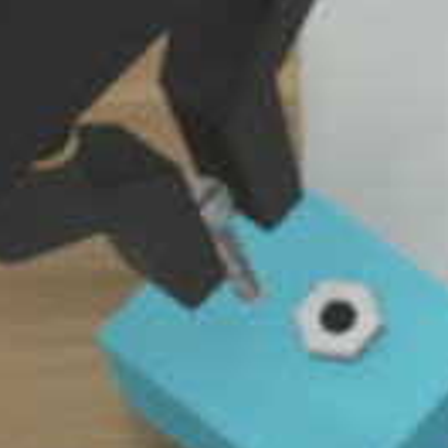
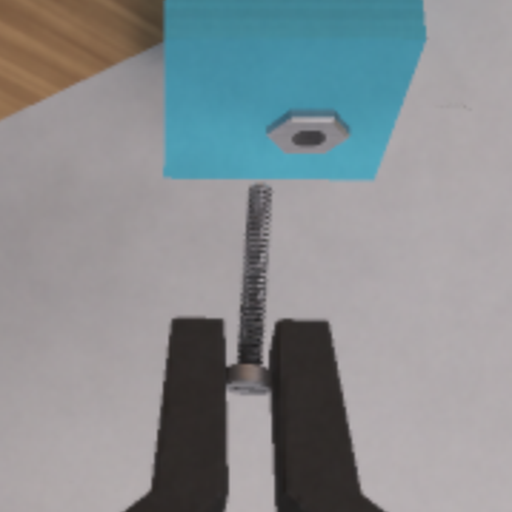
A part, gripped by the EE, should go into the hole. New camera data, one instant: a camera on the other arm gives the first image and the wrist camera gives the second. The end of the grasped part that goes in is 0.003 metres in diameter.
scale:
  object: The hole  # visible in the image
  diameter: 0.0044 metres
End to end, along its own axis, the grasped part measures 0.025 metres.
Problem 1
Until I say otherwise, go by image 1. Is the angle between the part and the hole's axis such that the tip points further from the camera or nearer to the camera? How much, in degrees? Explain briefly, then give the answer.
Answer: If it were straight, the part would be seen about 27° from end-on
It's seen about 25° from end-on
Its tail end leans 27 - 25 = 2° nearer to the camera, so its tip points further from the camera
Answer: 2° further
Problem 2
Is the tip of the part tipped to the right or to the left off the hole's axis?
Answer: Right
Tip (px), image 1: (250, 294)
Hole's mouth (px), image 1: (337, 316)
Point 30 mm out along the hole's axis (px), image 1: (306, 188)
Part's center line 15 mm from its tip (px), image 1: (223, 239)
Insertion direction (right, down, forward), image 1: [0.06, 0.47, 0.88]
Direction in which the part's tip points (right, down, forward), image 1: [0.10, 0.41, 0.91]
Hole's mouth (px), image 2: (308, 138)
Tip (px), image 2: (260, 188)
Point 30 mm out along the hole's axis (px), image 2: (320, 367)
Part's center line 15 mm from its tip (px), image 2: (252, 306)
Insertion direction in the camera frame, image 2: [0.02, -0.90, 0.44]
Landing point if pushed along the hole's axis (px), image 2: (258, 117)
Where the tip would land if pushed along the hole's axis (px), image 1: (262, 332)
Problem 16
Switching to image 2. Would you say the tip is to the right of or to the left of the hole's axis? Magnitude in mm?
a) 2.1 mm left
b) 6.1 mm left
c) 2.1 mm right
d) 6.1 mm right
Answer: b
